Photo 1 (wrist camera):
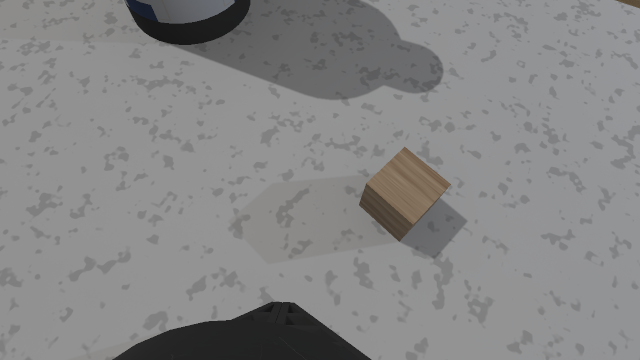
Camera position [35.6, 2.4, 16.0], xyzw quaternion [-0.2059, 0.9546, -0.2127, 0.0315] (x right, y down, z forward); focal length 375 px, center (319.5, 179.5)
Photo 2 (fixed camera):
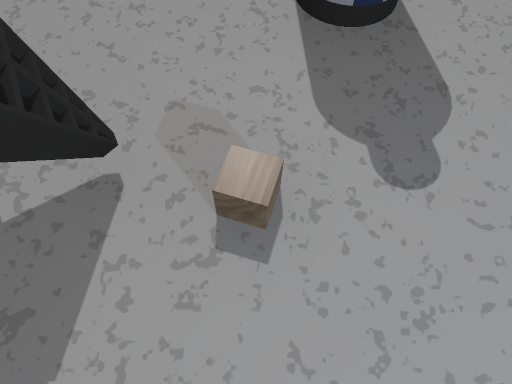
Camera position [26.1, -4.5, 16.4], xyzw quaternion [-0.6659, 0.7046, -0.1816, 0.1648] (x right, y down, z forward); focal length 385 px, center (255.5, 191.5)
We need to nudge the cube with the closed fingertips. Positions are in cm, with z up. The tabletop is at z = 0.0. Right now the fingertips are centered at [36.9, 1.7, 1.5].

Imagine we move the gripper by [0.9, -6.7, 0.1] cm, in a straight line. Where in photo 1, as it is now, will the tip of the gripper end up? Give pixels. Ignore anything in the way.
[331, 157]

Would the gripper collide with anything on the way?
No.

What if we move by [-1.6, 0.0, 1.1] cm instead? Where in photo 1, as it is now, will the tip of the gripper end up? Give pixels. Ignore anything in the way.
[323, 333]

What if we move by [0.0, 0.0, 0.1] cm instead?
[282, 314]
